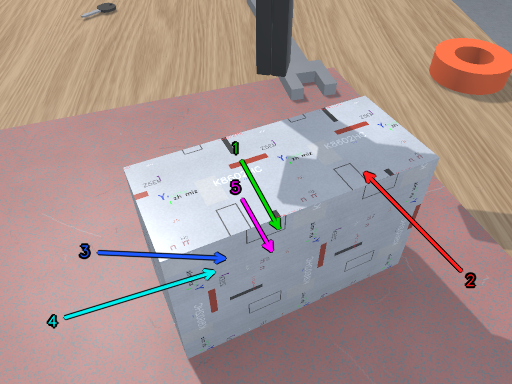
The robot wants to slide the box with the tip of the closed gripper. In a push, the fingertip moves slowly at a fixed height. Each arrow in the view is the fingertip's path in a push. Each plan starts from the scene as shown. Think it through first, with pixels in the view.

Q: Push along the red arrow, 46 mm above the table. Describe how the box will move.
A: Center of mass: (279, 222)
Path: (460, 270) to (365, 173)
Looking along the push, its line passes 53 mm right of the center of mass.
Pushing on the right turns it counterclockwise.
Answer: It slides, and turns counterclockwise by about 30° (seen from above).

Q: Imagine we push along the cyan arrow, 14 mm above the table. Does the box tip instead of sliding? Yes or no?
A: Center of mass: (279, 222)
Path: (65, 317) to (213, 272)
The push is 14 mm up, and the edge of the base is 63 mm past the center of mass.
Tipping takes table friction over about 4.5, and most tables have less.
Answer: No
